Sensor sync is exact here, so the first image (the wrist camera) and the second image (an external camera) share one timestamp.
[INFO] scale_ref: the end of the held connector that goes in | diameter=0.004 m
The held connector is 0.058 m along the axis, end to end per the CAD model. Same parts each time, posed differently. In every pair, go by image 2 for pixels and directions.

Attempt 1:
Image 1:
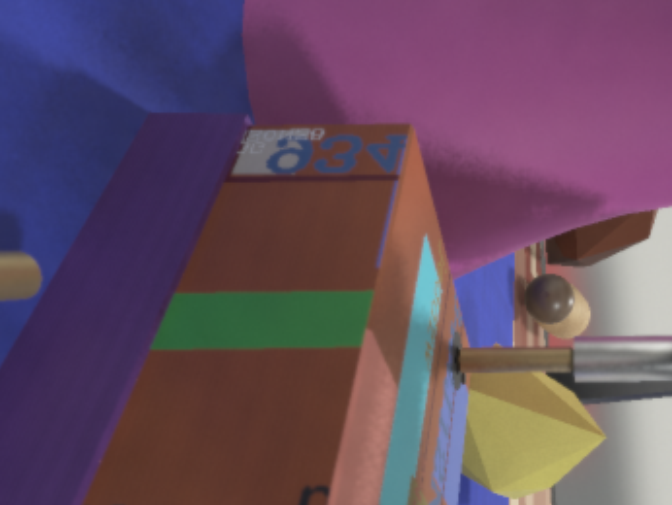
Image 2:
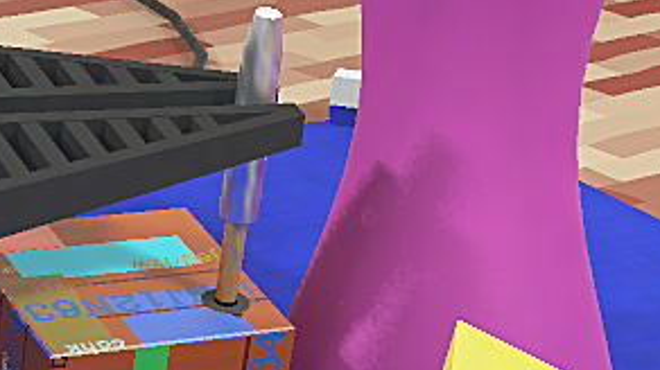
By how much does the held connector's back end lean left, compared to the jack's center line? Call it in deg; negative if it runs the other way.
0
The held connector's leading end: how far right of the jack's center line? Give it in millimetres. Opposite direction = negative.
-0.1
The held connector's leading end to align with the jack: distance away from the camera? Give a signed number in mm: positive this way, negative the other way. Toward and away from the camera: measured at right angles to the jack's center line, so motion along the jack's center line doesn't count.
-0.1
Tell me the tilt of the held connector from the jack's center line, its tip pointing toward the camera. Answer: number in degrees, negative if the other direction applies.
0
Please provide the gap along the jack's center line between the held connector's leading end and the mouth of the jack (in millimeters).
0.2

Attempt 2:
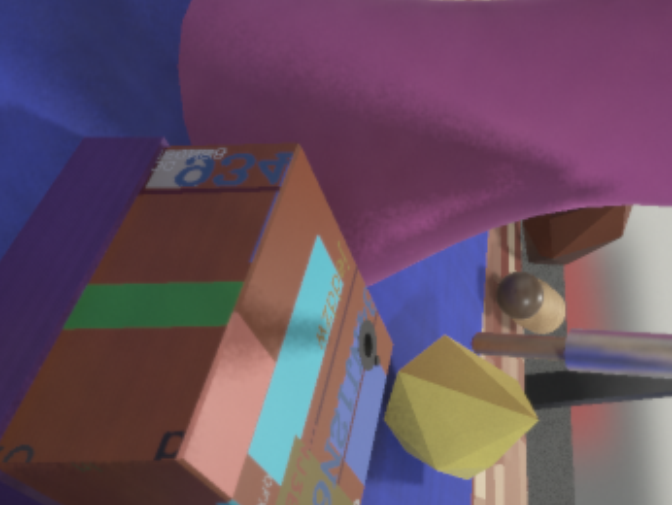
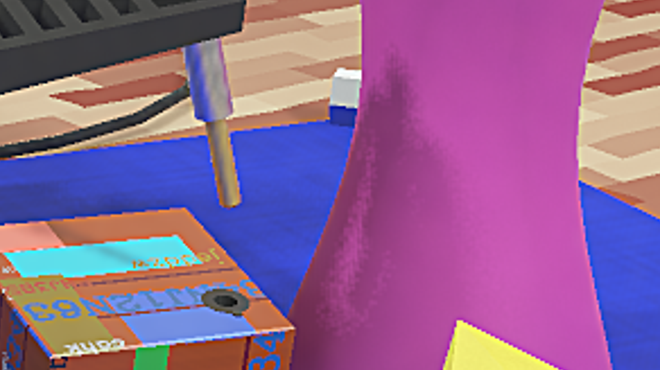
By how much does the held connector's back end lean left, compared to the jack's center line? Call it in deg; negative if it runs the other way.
17
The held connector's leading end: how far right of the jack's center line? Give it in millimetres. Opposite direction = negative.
-1.6
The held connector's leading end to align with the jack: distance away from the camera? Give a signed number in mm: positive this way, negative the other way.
-0.8
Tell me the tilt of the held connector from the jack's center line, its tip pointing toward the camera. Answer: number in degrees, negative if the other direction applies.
3
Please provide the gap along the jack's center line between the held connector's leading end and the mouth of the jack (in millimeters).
19.5

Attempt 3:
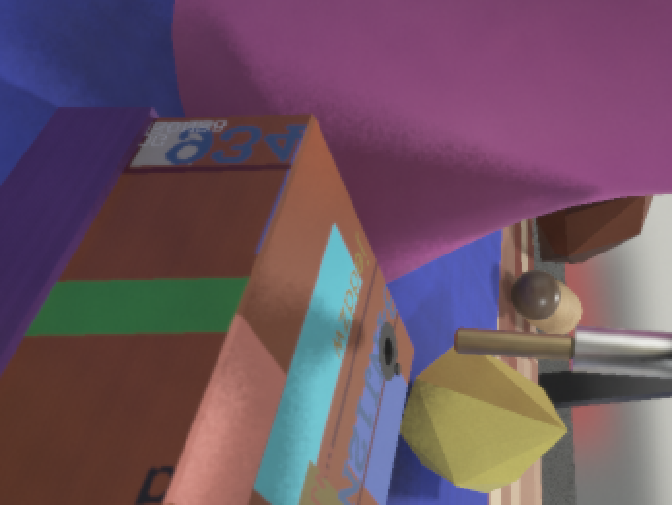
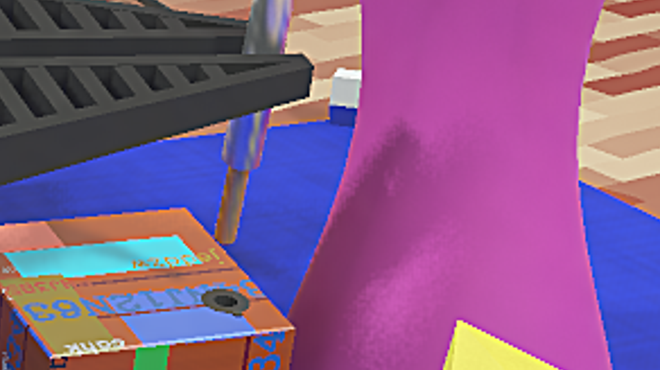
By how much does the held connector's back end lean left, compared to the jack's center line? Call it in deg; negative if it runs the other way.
-3
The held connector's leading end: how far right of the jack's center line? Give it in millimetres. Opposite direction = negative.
-1.9
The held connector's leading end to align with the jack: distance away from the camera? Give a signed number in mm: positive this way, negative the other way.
-2.5
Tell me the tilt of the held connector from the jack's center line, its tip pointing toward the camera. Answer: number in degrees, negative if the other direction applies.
-7
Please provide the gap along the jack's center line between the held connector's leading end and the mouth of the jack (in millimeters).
11.2

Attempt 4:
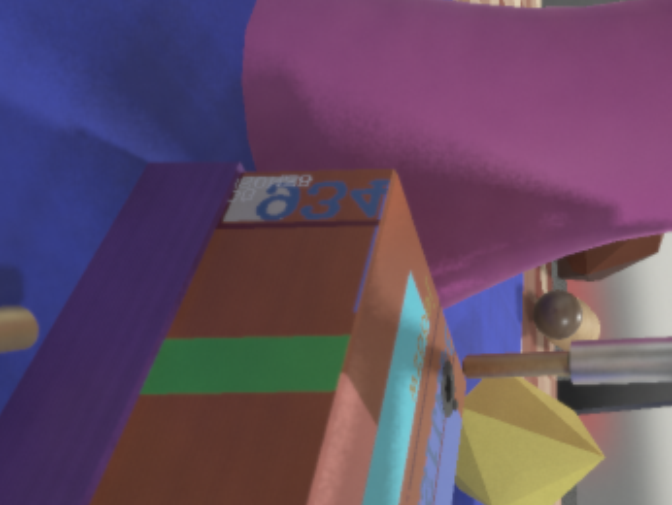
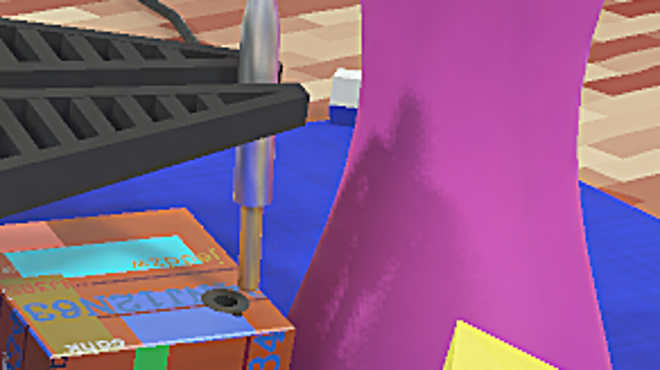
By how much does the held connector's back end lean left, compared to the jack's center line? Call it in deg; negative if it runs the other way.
5
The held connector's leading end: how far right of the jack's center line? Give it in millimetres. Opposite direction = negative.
3.8
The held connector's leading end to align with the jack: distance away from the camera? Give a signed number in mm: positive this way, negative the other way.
-2.0
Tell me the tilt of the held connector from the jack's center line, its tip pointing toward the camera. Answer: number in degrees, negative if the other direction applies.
4
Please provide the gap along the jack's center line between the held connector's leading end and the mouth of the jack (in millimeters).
2.2

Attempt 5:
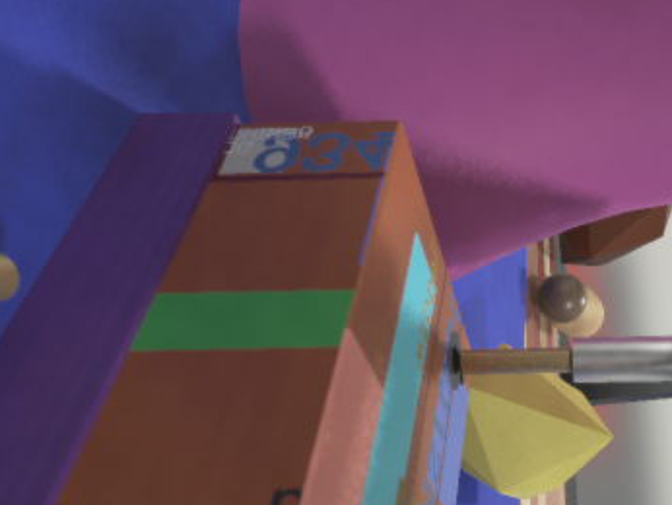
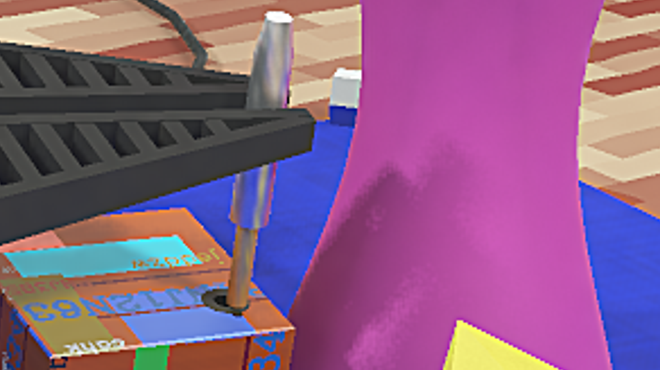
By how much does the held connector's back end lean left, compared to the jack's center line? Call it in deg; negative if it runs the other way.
0
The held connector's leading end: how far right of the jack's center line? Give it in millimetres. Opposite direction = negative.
2.0
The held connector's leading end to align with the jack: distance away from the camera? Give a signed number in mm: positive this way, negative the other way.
1.3
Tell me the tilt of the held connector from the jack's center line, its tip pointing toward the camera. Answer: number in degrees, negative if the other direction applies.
0
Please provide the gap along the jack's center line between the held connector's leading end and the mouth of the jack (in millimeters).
0.2

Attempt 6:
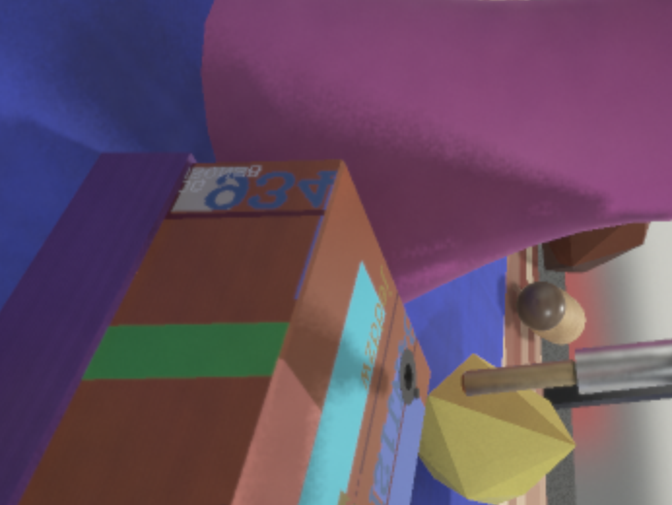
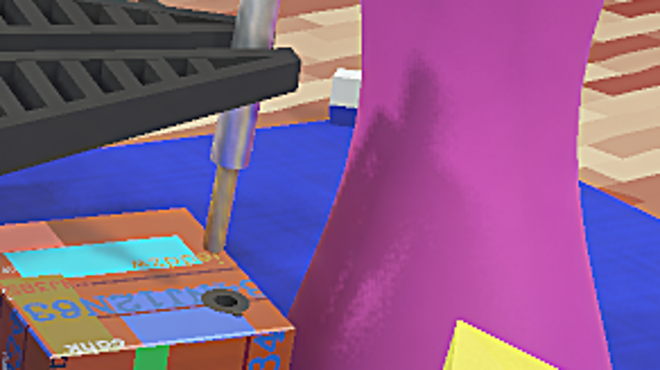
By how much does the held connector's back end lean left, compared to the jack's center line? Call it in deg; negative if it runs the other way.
-2
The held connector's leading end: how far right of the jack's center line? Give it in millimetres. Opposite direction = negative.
-3.8
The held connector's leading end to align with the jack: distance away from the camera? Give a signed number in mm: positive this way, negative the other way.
-0.6
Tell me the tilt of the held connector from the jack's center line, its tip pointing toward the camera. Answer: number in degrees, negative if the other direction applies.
4
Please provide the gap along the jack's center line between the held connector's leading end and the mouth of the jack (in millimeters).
9.8
